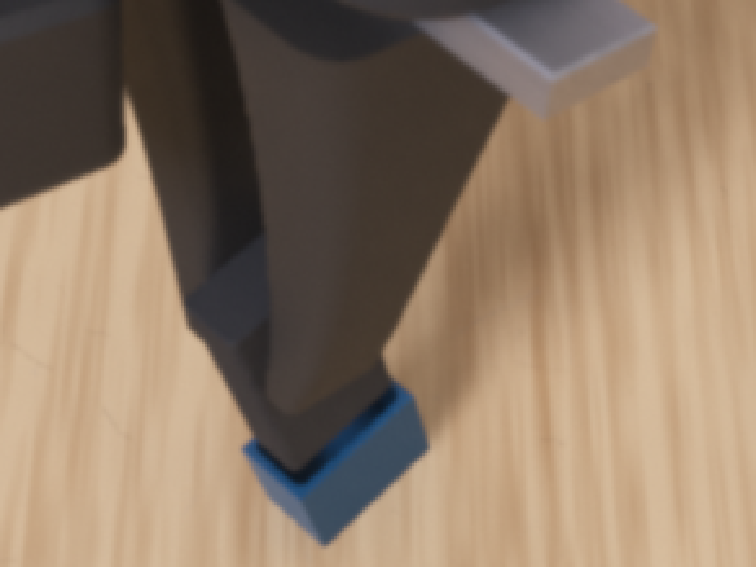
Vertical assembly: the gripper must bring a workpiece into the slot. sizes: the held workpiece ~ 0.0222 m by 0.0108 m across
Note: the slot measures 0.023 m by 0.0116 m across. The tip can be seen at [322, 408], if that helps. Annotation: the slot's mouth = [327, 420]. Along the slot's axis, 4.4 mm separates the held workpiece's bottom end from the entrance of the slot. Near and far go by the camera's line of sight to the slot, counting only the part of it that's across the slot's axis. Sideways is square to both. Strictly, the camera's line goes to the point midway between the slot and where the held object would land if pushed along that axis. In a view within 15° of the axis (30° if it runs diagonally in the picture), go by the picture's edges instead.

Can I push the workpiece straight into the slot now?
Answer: Yes. It's lined up and straight, so push it straight in.
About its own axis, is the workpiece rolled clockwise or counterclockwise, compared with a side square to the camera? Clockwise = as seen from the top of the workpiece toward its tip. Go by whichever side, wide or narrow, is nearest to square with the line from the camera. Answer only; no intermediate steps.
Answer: counterclockwise
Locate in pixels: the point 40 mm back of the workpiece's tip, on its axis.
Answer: [268, 278]
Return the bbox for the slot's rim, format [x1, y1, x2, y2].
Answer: [251, 355, 402, 489]
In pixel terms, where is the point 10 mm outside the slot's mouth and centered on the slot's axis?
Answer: [315, 393]
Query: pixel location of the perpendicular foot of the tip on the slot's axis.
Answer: [322, 408]
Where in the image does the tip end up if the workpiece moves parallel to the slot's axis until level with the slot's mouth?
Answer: [328, 420]
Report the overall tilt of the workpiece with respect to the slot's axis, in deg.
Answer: 0°
